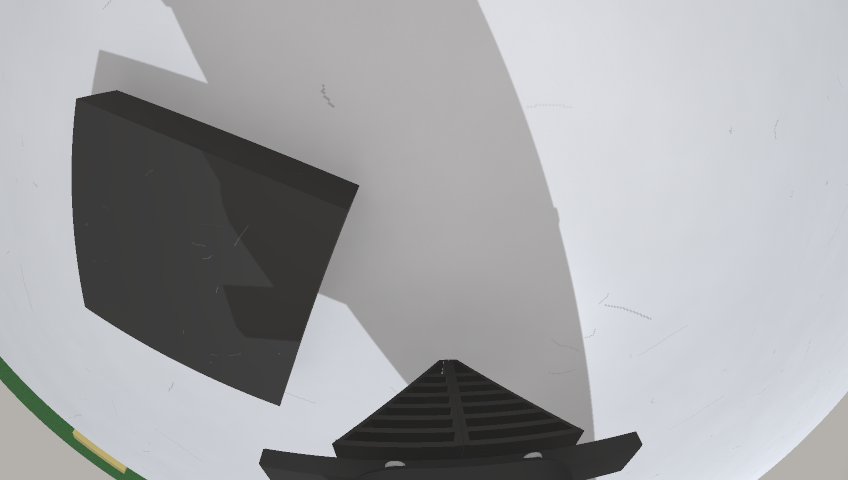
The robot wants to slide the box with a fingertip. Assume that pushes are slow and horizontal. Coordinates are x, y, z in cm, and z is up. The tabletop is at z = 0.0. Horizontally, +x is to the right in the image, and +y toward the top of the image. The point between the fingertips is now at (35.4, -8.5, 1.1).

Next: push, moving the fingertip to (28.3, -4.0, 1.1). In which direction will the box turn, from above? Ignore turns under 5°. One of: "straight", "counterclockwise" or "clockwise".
counterclockwise

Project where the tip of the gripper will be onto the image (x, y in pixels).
(230, 260)

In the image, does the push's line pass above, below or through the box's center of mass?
Above it

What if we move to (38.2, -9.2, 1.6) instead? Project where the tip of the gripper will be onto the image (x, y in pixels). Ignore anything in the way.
(522, 383)

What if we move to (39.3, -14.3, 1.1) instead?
(522, 438)

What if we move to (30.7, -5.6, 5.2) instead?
(265, 403)

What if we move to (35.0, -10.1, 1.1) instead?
(435, 393)

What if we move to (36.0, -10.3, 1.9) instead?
(463, 411)
